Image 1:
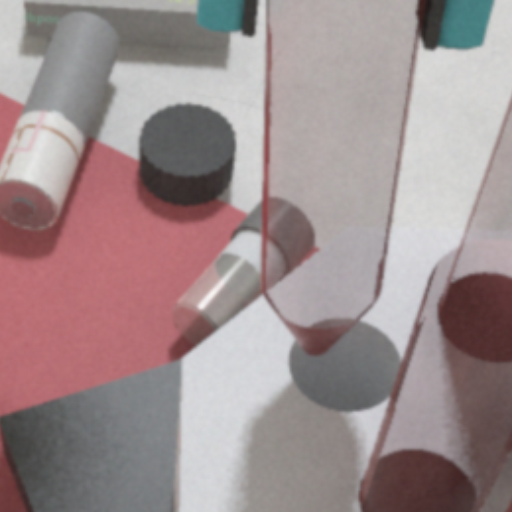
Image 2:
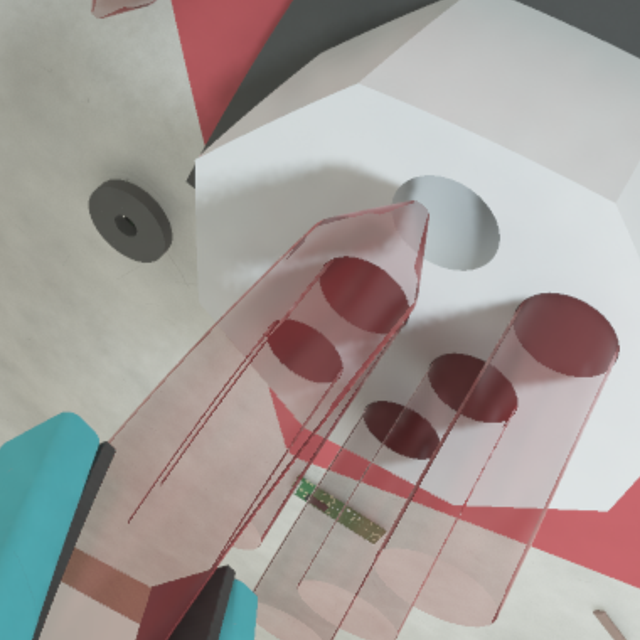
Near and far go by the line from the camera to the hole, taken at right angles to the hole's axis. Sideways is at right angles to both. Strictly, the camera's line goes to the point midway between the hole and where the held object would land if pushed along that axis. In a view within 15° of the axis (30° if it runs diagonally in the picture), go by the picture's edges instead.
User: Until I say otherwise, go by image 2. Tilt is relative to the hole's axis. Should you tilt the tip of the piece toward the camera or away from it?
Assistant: toward
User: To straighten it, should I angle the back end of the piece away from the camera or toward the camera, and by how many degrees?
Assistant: Away from the camera, 2.8 degrees
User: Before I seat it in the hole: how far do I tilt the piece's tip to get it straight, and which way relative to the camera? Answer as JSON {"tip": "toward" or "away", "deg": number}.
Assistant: {"tip": "toward", "deg": 2.8}
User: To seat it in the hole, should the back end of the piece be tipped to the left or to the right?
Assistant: right
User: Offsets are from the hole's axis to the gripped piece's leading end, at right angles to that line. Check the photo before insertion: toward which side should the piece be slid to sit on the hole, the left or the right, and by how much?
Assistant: The right, 6.0 mm
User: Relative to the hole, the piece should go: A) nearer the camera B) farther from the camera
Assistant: B
